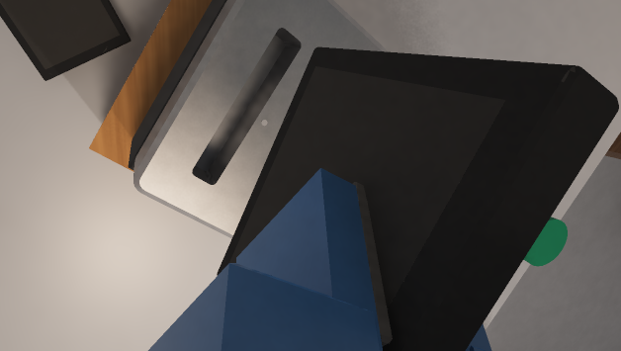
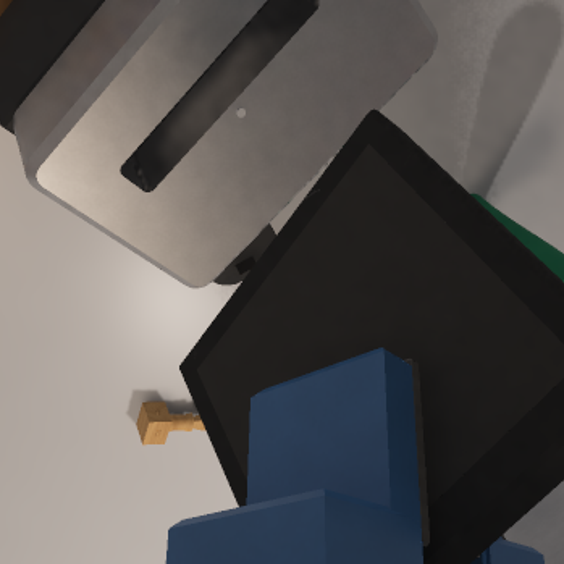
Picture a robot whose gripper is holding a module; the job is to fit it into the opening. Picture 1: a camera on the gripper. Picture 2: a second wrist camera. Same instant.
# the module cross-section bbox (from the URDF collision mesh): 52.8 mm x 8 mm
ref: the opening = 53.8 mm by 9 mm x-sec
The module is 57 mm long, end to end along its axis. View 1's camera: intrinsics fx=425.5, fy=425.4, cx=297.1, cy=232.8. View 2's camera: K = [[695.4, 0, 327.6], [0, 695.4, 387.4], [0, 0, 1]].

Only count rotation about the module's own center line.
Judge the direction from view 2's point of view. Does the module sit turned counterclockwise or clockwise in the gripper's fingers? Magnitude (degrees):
counterclockwise, 4 degrees
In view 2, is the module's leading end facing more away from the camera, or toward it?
away
